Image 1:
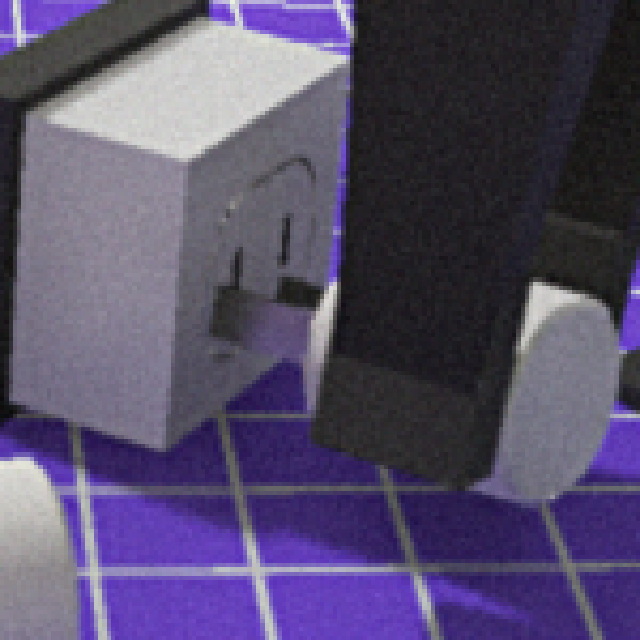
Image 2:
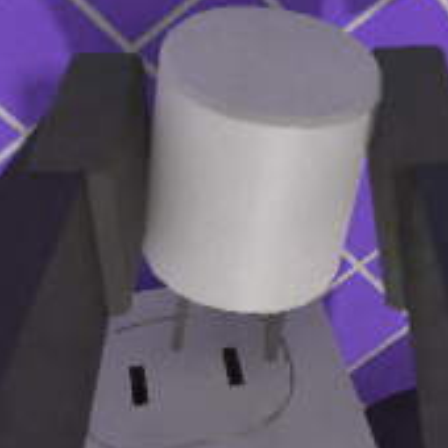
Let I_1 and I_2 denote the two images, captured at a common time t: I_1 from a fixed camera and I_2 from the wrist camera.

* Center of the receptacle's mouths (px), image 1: [261, 257]
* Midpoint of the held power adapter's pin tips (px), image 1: [246, 303]
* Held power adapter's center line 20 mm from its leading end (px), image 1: [379, 345]
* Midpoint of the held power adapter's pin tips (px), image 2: [224, 339]
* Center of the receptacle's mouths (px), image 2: [186, 375]
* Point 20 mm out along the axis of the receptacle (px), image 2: [173, 261]
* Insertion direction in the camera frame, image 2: [0.03, 0.88, 0.48]
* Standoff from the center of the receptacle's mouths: 0.001 m
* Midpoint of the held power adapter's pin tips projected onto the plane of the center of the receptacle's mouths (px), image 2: [224, 347]
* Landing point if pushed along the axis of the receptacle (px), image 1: [235, 300]
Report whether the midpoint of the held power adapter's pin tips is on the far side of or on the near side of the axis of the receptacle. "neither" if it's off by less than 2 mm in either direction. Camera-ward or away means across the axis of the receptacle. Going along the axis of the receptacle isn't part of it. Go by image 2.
Far side
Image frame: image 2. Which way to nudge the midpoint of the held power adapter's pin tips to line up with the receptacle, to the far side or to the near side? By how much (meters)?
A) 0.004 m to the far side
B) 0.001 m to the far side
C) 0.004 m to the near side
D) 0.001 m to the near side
C
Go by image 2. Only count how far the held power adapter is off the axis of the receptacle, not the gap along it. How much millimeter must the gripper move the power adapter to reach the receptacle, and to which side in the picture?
6 mm to the left
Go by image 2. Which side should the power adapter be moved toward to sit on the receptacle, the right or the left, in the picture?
left
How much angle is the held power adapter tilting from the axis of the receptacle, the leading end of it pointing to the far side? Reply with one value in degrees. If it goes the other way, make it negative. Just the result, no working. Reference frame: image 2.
4
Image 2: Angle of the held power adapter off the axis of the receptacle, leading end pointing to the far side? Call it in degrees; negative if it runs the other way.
4
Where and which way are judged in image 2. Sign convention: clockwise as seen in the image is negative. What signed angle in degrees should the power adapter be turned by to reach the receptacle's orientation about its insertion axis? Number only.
13
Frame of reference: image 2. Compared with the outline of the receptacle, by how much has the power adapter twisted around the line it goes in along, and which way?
Clockwise, 13°.
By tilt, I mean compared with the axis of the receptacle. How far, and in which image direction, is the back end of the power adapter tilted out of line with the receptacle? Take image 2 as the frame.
10° to the right
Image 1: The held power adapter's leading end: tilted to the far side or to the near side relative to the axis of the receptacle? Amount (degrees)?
Far side, 11 degrees
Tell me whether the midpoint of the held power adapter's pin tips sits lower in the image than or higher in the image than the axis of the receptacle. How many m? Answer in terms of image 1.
Lower, 0.006 m
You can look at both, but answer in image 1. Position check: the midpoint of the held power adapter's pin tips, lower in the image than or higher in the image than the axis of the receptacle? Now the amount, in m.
Lower, 0.006 m
